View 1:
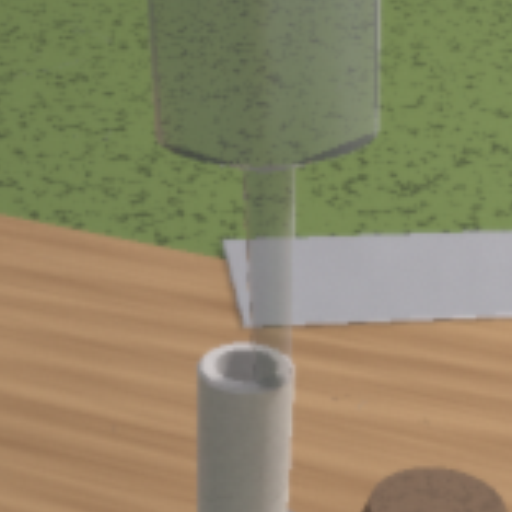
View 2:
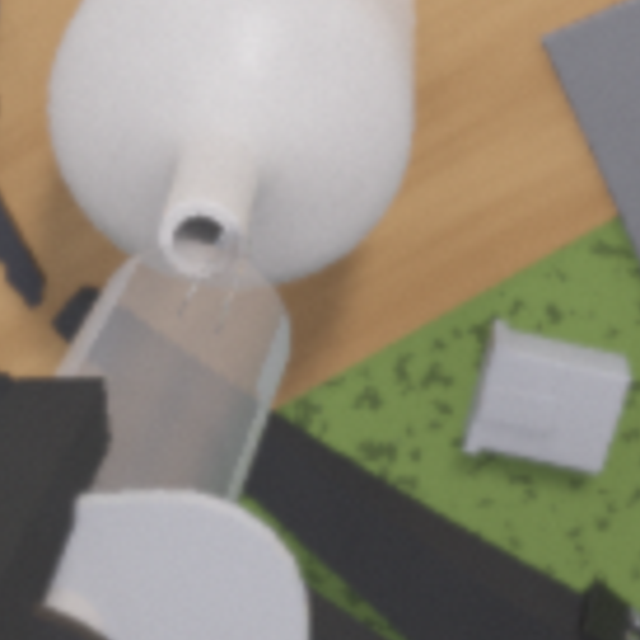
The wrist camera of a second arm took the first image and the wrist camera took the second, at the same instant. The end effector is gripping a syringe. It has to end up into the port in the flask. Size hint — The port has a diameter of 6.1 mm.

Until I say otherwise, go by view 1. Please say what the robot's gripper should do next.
Tilt the syringe's rear end 3 degrees right and 4 degrees closer to the camera, pivoting on its tip. Shift the syringe 3 mm left and 3 mm farther from the camera. Then guide it straight in.
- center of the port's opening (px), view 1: (245, 365)
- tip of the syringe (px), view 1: (272, 379)
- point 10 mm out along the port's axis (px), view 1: (248, 271)
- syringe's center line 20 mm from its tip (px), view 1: (267, 174)
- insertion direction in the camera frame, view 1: [-0.03, 0.81, 0.58]
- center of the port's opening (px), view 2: (200, 241)
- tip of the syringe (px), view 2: (236, 240)
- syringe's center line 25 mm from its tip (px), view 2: (192, 336)
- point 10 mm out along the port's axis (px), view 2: (191, 277)
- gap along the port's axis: 0 mm
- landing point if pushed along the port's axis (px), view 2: (236, 239)
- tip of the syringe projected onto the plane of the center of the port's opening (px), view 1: (272, 382)
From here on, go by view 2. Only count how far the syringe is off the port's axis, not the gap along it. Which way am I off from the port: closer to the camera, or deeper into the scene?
Closer to the camera.
